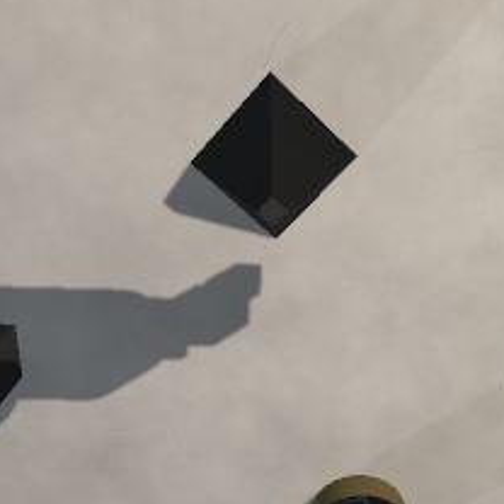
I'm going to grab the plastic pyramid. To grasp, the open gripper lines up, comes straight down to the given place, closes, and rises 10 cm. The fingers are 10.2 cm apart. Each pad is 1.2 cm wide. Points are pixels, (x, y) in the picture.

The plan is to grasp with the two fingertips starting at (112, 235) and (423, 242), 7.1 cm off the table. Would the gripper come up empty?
Yes.
